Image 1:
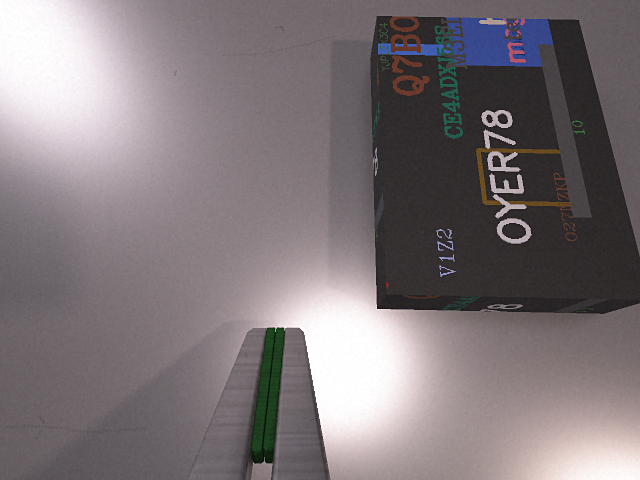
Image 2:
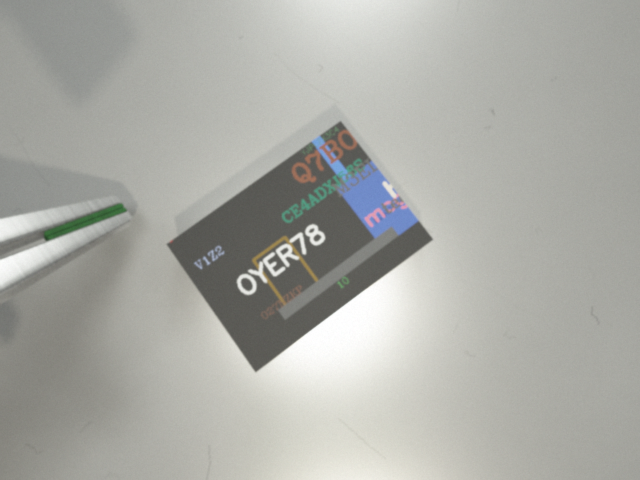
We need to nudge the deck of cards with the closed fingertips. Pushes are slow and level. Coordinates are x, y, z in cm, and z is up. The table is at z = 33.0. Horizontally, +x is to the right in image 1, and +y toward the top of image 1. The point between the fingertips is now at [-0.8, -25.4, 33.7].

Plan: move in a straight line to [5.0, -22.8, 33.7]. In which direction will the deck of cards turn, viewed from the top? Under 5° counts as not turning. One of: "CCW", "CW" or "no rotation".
CCW
